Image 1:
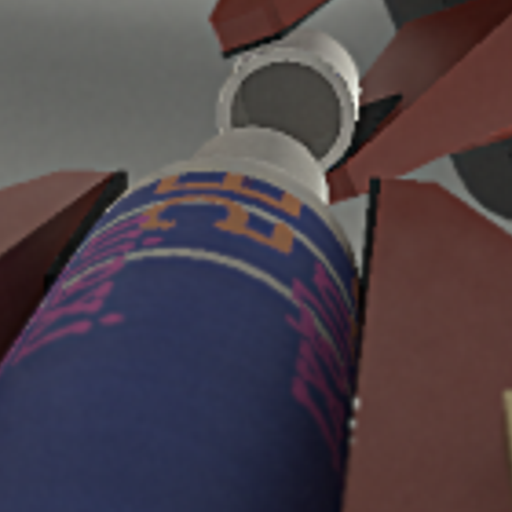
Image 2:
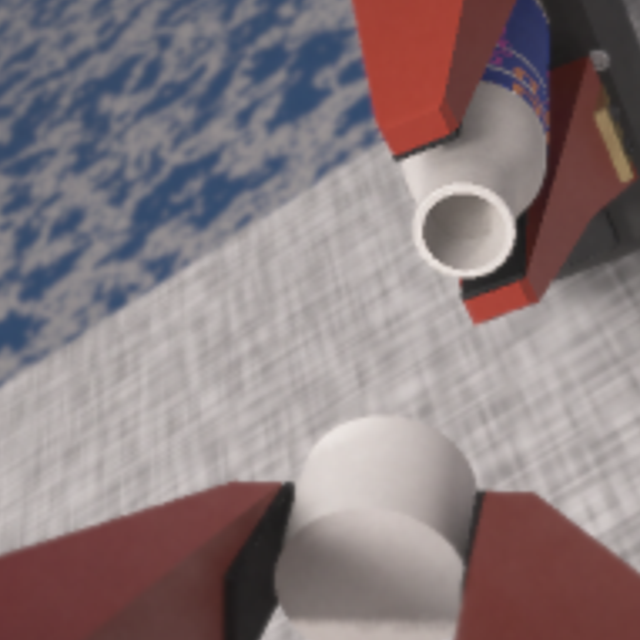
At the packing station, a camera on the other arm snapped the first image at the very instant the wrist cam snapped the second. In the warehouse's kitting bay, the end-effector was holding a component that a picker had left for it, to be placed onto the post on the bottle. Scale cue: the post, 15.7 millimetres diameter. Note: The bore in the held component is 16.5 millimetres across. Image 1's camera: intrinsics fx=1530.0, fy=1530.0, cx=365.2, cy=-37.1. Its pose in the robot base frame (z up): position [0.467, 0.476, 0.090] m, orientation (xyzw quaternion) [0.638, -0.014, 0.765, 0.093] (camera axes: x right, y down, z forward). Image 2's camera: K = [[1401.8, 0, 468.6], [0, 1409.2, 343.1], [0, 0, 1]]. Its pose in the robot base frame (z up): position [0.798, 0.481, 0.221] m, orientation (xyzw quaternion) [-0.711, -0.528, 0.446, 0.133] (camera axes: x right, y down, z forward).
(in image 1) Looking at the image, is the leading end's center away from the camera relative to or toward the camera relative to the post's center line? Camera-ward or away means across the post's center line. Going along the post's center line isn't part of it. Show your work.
Image 1: leading end at (286, 116), post at (253, 198)
Image 2: leading end at (389, 489), post at (464, 232)
Let g be the gap along the axis, d the offset away from image 1's camera, and s the offset to the right in image 1
s ≈ 0.4 mm
In image 1 it looks 12.7 mm out along the axis: 0.3 g - 0.95 d = 12.7
In image 2 it looks 30.3 mm out along the axis: 0.42 g + 0.68 d - 0.6 s = 30.3
Solving: g = 62.4 mm, d = 6.3 mm
Answer: away
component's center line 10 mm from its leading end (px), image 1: (291, 100)
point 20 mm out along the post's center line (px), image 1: (271, 149)
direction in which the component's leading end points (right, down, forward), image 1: [-0.03, 0.14, -0.99]
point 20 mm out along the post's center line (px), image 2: (456, 292)
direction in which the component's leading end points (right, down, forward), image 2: [0.05, -0.49, 0.87]
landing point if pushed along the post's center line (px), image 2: (431, 255)
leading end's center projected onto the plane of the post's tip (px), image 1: (238, 255)
